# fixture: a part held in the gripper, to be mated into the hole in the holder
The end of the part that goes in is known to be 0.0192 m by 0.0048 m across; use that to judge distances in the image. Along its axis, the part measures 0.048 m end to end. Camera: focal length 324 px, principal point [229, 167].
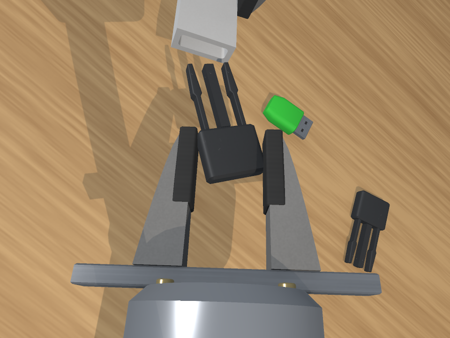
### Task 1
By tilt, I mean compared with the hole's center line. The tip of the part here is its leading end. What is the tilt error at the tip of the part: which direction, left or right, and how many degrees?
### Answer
Left, 18°
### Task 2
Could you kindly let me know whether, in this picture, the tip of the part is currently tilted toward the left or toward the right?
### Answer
The tip is tilted toward the left.
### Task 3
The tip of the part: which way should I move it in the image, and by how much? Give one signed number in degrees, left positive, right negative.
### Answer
-18°
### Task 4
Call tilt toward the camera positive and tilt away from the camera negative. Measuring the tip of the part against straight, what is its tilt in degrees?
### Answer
+8°
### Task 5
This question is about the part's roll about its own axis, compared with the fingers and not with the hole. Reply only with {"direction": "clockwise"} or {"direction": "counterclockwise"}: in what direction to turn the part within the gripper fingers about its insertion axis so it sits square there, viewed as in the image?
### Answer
{"direction": "counterclockwise"}
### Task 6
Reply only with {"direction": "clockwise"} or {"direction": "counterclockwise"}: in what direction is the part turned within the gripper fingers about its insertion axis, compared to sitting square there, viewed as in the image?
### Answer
{"direction": "clockwise"}
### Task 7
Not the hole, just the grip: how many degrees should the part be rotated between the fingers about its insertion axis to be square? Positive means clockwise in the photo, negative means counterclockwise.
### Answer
-18°
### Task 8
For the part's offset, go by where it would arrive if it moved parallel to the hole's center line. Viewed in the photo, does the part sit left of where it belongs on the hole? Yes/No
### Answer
No
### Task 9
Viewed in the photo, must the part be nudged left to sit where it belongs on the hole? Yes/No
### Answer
Yes
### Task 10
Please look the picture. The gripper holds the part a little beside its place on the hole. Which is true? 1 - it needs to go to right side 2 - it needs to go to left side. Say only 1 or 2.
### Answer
2
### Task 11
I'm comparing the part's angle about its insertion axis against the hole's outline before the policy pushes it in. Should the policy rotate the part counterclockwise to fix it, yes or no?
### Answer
No.
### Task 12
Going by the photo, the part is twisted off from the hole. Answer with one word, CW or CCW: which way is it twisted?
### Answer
CCW
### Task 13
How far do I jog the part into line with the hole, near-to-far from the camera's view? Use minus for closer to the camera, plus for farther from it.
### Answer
+1 mm
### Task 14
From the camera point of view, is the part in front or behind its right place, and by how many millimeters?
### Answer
In front, 1 mm
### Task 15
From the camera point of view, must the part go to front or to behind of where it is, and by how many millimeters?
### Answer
To behind, 1 mm
